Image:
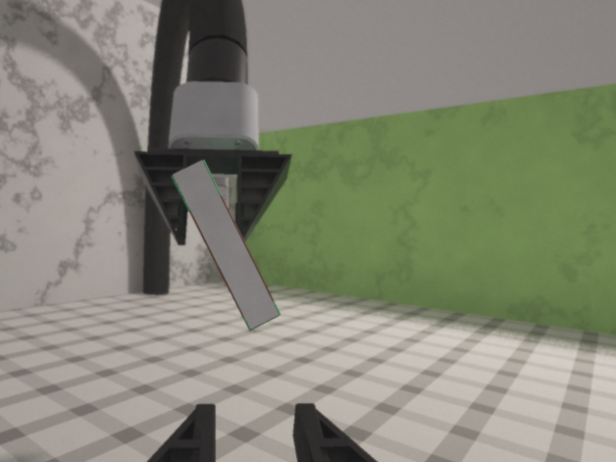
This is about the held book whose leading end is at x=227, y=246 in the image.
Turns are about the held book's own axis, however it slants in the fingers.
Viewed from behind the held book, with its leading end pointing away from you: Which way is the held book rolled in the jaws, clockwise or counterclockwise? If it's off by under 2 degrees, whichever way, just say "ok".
Clockwise
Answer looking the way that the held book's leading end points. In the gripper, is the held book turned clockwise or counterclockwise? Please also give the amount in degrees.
28 degrees clockwise
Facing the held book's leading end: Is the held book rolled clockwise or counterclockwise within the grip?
Counterclockwise
